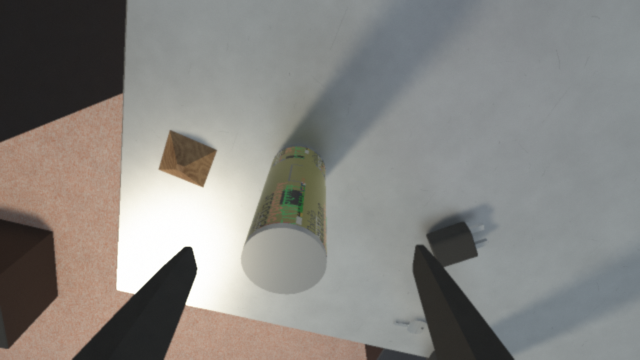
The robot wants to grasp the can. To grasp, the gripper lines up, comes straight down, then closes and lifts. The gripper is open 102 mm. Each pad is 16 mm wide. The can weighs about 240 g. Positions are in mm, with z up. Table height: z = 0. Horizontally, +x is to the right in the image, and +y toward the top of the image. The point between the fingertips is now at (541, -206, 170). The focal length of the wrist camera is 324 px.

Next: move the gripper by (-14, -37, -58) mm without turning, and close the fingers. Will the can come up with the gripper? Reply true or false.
true

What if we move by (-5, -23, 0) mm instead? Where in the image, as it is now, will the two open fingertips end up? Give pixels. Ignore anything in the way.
(194, 293) and (398, 291)

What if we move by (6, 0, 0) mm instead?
(207, 257) and (426, 256)

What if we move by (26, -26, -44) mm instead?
(268, 243) and (432, 242)

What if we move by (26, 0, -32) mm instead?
(261, 219) and (445, 217)
